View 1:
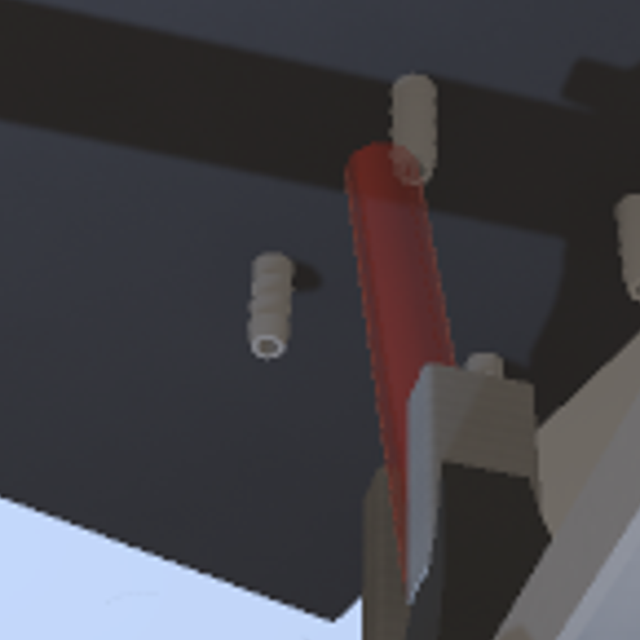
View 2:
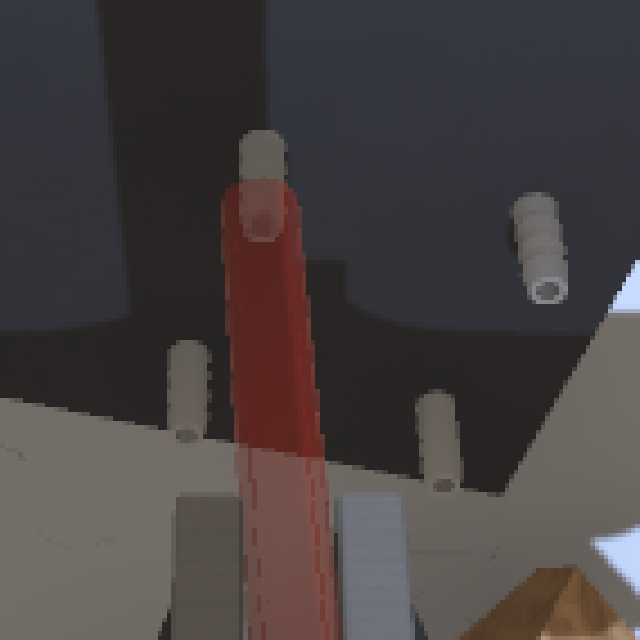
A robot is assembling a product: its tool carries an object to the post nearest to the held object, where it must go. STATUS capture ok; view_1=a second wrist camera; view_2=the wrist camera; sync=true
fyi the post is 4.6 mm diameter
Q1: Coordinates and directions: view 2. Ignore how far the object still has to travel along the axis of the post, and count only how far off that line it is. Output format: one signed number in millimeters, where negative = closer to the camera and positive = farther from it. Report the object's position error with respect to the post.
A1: -3
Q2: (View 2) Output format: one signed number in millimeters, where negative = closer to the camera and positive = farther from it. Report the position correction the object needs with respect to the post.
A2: 3
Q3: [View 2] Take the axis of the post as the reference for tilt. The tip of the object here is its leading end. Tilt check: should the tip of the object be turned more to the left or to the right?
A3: right
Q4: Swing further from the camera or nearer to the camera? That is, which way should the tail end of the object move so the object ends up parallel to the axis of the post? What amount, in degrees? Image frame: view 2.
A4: 6° nearer
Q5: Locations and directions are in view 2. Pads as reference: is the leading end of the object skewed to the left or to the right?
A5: left
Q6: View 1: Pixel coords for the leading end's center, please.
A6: (381, 170)
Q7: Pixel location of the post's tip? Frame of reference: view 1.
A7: (414, 171)
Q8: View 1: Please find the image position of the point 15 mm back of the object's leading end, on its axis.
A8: (398, 272)
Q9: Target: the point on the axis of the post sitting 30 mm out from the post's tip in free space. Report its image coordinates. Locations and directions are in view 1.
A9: (414, 395)
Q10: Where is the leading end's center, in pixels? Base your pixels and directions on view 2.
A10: (259, 204)
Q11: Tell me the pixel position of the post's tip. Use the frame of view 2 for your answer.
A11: (263, 227)
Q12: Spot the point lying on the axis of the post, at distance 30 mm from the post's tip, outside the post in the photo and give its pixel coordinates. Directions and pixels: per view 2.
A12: (265, 454)
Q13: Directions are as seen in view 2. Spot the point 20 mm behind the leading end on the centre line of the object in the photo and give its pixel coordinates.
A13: (272, 366)
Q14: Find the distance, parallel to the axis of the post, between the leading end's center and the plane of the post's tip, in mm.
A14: 1 mm
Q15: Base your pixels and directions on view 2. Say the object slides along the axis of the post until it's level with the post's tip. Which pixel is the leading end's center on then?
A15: (259, 200)
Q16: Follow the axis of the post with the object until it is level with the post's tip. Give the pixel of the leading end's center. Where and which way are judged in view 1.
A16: (381, 166)
